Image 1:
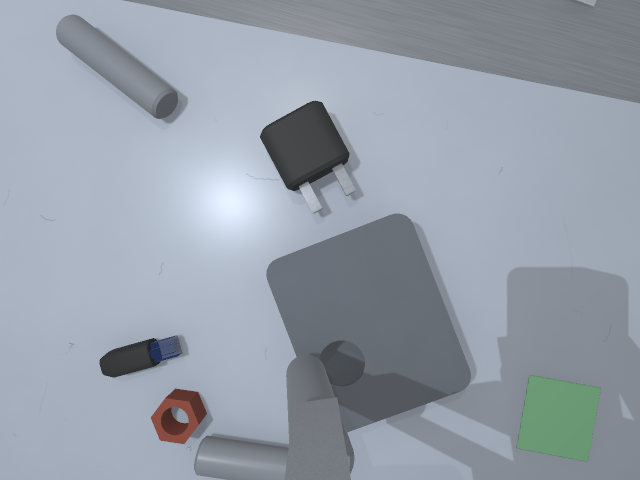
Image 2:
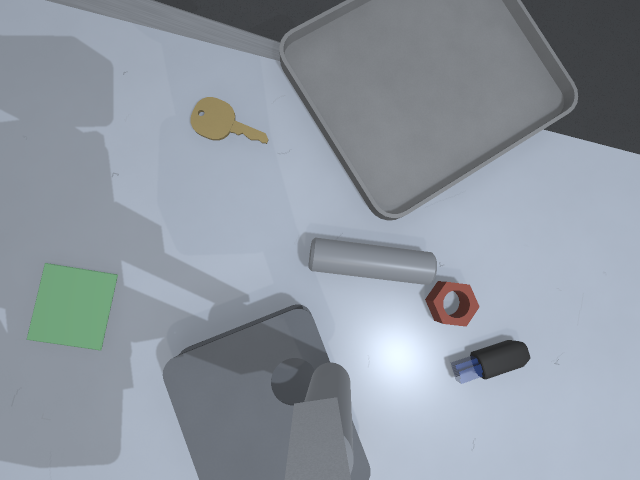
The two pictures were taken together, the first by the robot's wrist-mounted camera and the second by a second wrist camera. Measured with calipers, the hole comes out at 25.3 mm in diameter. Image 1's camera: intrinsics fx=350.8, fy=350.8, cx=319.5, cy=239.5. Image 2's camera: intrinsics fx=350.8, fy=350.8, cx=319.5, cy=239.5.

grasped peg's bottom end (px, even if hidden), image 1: (305, 372)
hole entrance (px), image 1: (341, 363)
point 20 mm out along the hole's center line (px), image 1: (342, 377)
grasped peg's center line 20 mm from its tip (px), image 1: (308, 388)
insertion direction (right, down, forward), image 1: [0.04, -0.01, 1.00]
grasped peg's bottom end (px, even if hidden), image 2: (330, 381)
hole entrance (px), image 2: (294, 381)
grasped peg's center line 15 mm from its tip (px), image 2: (329, 391)
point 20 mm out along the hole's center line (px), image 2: (294, 394)
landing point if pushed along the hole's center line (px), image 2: (329, 376)
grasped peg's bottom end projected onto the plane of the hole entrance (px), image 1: (307, 366)
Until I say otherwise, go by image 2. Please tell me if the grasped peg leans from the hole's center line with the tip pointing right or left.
right
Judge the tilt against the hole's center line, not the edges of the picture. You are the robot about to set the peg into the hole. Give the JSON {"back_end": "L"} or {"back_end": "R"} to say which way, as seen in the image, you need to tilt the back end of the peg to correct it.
{"back_end": "R"}
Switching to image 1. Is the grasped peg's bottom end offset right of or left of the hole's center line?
left
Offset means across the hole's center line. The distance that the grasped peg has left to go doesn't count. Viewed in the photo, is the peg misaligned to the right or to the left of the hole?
Left
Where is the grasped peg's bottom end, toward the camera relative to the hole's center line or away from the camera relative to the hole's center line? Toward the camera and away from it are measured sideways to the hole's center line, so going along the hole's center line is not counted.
away
